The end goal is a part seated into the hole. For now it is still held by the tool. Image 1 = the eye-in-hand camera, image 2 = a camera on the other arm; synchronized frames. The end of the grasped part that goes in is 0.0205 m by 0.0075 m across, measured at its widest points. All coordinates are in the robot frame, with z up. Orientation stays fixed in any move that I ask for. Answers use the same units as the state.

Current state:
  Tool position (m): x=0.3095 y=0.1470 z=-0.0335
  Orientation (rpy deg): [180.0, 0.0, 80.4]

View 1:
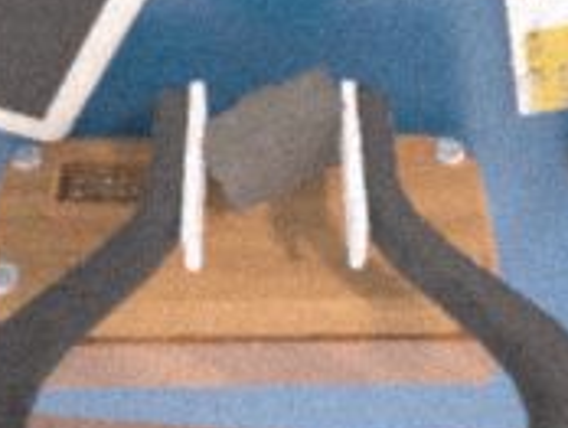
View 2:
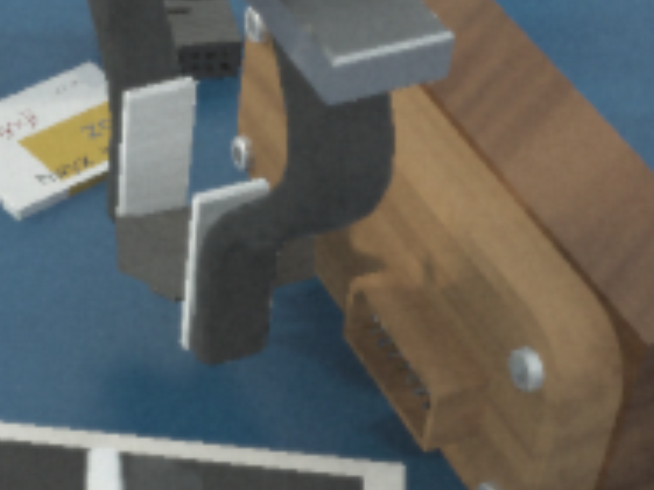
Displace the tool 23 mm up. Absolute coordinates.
x=0.3095 y=0.1470 z=-0.0105
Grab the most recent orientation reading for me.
[180.0, 0.0, 80.4]
